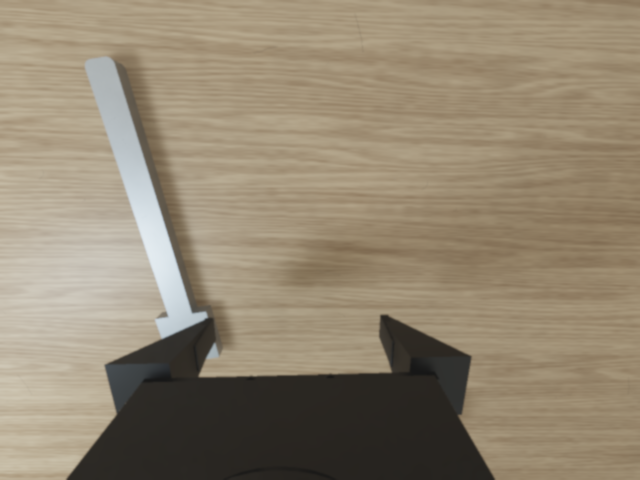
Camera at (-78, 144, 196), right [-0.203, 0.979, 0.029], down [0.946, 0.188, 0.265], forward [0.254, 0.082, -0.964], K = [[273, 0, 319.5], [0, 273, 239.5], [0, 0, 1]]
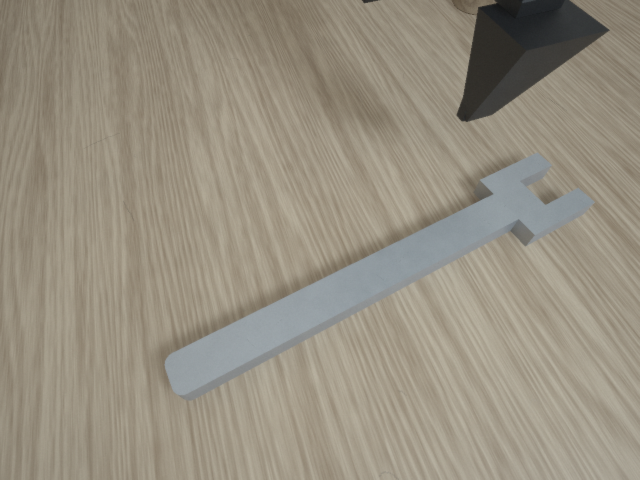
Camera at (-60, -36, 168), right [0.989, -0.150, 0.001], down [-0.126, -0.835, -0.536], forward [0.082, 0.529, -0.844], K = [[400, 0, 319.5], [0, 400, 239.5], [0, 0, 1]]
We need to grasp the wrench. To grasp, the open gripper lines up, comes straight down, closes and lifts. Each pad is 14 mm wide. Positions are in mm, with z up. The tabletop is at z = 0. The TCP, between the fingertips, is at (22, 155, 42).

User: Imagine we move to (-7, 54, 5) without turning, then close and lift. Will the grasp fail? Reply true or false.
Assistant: false
